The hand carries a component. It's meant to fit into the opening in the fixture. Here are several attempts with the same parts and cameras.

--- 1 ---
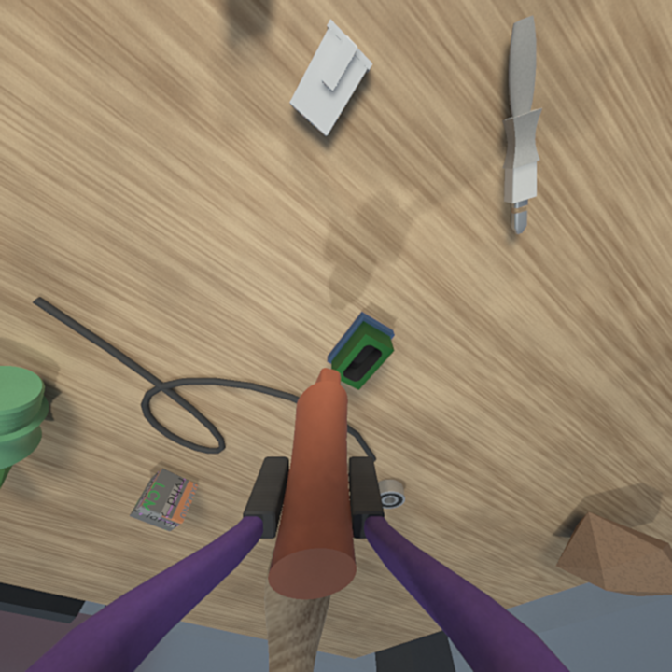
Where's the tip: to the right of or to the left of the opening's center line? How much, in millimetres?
Left, 19 mm

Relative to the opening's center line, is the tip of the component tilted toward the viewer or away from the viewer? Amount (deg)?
Away, 2 degrees

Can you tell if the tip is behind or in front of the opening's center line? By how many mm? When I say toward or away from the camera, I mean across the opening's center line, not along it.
In front, 12 mm

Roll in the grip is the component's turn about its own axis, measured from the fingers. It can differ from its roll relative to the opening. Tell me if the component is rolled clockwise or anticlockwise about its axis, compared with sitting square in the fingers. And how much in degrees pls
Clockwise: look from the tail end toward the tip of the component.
Clockwise, 22 degrees
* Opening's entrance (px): [362, 364]

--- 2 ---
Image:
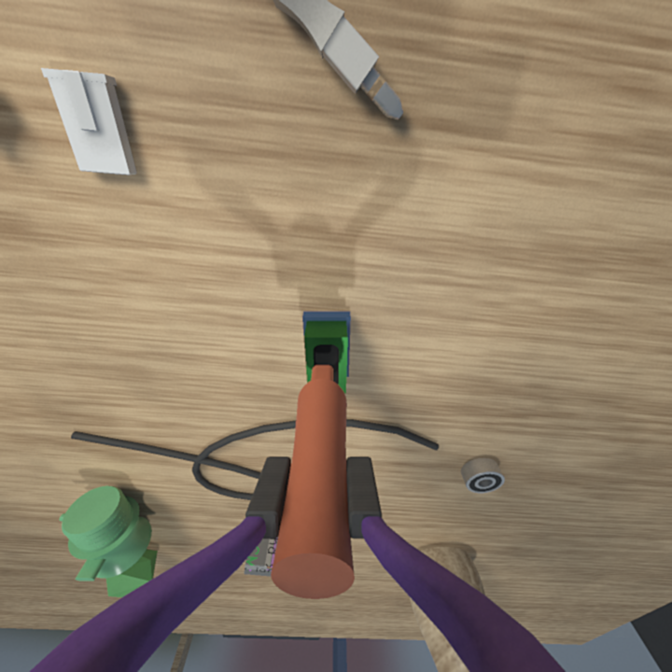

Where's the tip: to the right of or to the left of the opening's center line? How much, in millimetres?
Left, 1 mm

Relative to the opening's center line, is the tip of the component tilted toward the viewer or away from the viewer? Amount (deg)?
0 degrees

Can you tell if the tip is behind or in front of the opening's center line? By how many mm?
0 mm

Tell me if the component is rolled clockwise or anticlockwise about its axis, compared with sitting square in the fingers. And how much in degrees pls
0 degrees
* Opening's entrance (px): [326, 367]

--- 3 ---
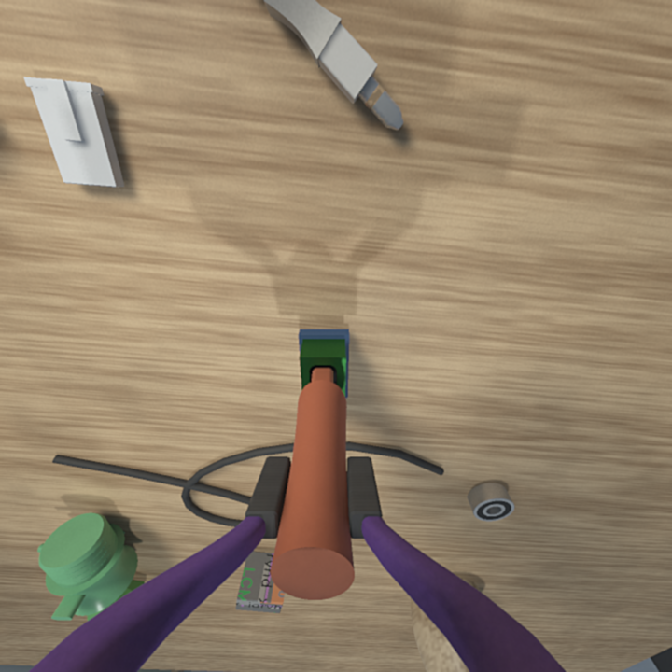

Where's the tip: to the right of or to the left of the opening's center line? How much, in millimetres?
0 mm

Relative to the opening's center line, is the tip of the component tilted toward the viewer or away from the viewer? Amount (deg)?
0 degrees

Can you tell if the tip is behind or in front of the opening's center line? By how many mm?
In front, 1 mm

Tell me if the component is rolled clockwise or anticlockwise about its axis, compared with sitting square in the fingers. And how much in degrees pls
0 degrees
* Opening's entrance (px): [323, 388]

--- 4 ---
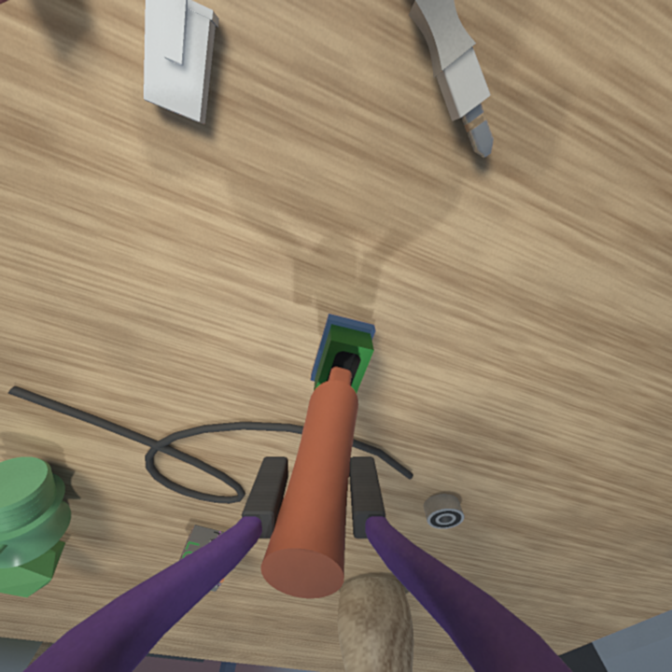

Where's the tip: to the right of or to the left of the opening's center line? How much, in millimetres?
Left, 2 mm

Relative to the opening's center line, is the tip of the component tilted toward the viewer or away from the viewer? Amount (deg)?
Toward, 1 degree

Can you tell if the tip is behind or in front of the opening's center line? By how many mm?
Behind, 2 mm

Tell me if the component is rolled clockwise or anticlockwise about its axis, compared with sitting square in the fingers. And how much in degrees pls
Clockwise, 13 degrees
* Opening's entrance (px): [341, 375]
